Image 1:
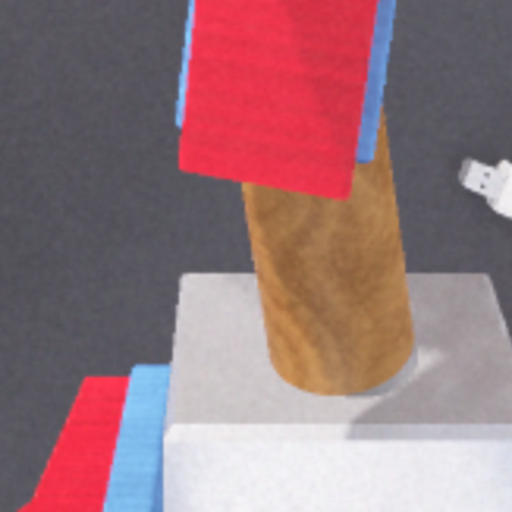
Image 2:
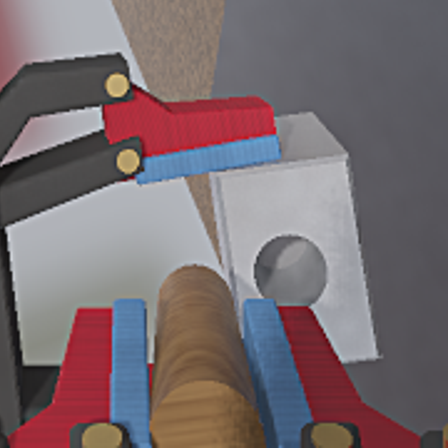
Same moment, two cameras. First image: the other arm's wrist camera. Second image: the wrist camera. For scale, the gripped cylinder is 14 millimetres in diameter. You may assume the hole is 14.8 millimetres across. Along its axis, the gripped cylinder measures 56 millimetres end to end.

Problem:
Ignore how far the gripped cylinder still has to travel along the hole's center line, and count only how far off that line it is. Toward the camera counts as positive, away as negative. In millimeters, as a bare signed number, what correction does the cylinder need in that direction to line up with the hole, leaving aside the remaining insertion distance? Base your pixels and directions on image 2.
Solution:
-5.5
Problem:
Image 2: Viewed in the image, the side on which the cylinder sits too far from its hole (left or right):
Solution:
Left
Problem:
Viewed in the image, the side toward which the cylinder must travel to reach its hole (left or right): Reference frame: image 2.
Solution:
Right
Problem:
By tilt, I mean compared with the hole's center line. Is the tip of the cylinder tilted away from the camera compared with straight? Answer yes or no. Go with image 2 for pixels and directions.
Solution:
yes
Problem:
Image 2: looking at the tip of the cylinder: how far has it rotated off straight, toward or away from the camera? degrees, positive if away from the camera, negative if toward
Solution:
+8°
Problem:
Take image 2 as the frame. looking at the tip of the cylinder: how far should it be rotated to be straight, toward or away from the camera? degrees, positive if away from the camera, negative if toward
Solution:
-8°
